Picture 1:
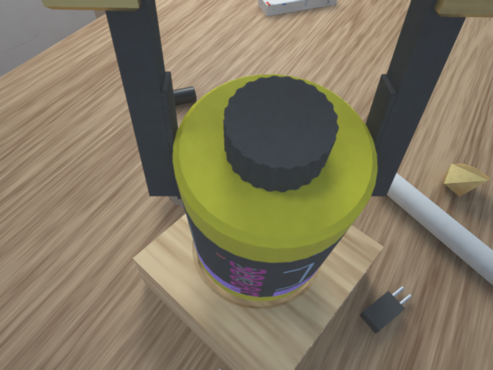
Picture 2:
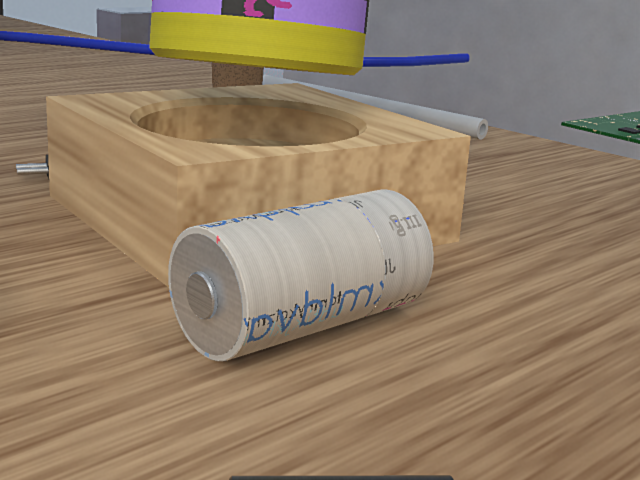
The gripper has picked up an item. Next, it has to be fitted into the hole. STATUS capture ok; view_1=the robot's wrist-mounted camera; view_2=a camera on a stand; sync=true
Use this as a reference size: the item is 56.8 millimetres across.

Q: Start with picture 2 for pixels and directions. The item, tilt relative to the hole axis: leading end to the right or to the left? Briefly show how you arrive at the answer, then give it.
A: Leading end at (256, 66)
10 mm back along its center line: (259, 28)
If it were straight, that would be at (257, 28)
The difference has a component of 1.8 px to the right
At about 3.78 px/mm, that's 1.8 / 3.78 = 0.5 mm
Its tail end leans asin(0.5 / 10) = 3° that way, so its leading end points to the left
=> Left
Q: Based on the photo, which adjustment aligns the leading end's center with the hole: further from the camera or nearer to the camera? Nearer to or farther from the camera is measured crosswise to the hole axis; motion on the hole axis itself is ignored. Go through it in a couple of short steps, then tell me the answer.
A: Picture 2: leading end at (256, 66), hole at (249, 119)
Picture 1: leading end at (259, 236), hole at (258, 243)
Let g be the gap along the axis, d the offset away from picture 2's camera, and s the offset to the right in picture 2
s ≈ 1.3 mm
In picture 2 it looks 14.1 mm out along the axis: 0.98 g + 0.2 d = 14.1
In picture 1 it looks 3.2 mm out along the axis: 0.47 g - 0.8 d - 0.37 s = 3.2
Solving: g = 13.7 mm, d = 3.4 mm
=> Nearer
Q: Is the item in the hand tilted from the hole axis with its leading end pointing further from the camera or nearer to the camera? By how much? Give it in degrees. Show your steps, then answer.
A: If it were straight, the item would be seen about 82° from end-on
It's seen about 91° from end-on
Its tail end leans 91 - 82 = 9° further from the camera, so its leading end points nearer to the camera
=> 9 deg nearer
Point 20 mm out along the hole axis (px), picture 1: (260, 222)
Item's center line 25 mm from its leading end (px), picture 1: (263, 214)
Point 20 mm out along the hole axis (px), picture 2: (252, 43)
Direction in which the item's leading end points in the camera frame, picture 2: [-0.09, 0.98, 0.17]
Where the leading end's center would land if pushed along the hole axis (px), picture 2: (254, 116)
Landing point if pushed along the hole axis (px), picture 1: (257, 250)
